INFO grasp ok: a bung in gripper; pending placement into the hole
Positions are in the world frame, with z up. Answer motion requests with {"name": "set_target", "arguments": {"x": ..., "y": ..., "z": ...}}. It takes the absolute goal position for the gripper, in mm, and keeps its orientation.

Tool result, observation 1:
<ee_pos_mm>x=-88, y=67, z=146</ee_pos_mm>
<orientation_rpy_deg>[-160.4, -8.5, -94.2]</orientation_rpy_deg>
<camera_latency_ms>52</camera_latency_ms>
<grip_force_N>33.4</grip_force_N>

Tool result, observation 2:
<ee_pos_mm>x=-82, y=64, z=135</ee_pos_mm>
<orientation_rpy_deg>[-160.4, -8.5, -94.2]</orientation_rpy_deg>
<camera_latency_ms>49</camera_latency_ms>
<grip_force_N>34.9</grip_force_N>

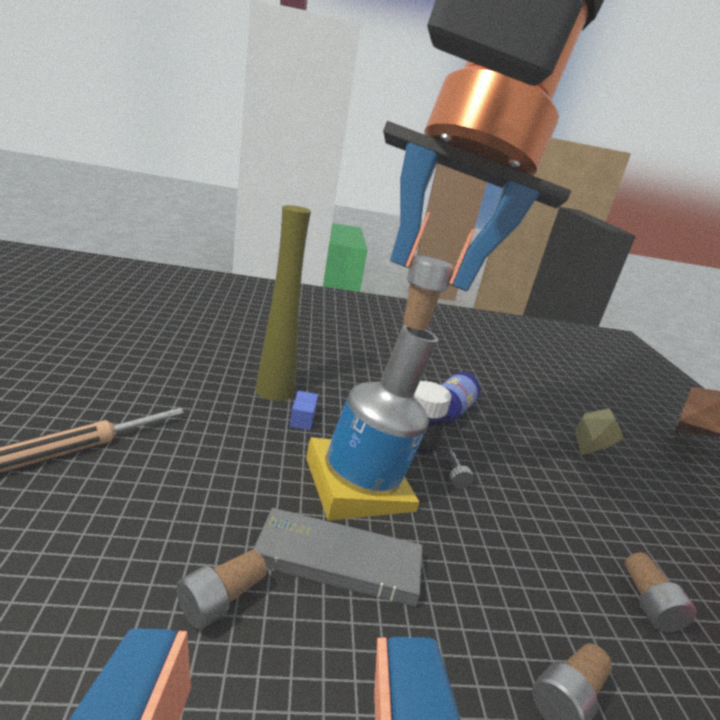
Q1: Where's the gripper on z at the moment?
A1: 135

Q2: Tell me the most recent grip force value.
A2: 34.9 N
